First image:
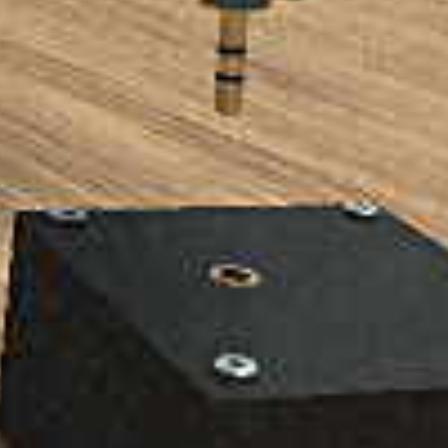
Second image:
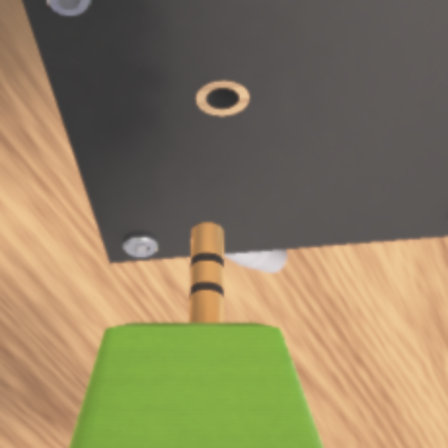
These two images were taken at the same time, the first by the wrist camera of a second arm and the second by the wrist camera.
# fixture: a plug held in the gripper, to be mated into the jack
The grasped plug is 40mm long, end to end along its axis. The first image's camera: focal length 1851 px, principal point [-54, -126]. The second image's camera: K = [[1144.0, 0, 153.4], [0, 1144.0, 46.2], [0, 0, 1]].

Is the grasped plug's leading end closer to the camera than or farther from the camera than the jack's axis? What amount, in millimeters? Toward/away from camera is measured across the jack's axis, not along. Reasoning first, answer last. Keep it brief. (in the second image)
The second image: leading end at [208, 228], jack at [222, 98]
The first image: leading end at [227, 112], jack at [234, 275]
Let g be the gap along the axis, d the offset away from the second image's camera, and s the offset to the right in the second image
s ≈ -2.3 mm
In the second image it looks 13.8 mm out along the axis: 0.76 g + 0.65 d + 0.01 s = 13.8
In the first image it looks 19.9 mm out along the axis: 0.94 g - 0.3 d + 0.14 s = 19.9
Solving: g = 20.6 mm, d = -2.8 mm
Answer: Closer, 2.8 mm
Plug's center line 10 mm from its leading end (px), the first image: [232, 34]
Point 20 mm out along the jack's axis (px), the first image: [252, 122]
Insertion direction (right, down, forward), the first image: [-0.09, 0.99, 0.14]
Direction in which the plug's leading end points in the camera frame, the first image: [-0.04, 0.99, 0.14]
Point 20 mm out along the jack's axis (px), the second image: [229, 238]
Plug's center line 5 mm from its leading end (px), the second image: [207, 268]
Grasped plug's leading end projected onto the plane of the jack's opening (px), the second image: [203, 84]
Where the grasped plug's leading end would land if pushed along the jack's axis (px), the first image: [210, 267]
